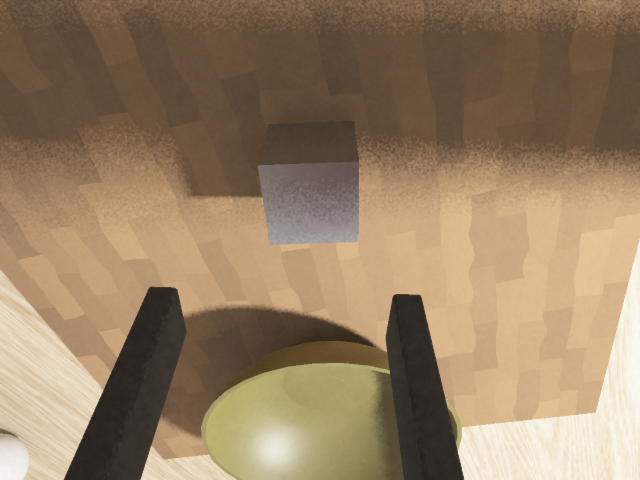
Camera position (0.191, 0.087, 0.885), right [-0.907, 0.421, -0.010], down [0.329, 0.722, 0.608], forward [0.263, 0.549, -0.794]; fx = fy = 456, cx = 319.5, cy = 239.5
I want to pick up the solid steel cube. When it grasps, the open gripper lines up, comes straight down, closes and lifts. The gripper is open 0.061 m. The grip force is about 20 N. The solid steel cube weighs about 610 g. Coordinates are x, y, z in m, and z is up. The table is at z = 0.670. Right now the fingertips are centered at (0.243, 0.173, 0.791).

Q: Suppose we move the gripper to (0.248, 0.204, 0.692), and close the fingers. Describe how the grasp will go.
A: It's held firmly, and lifts cleanly.

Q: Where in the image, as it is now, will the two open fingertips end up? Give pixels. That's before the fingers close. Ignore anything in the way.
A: (258, 209) and (378, 213)
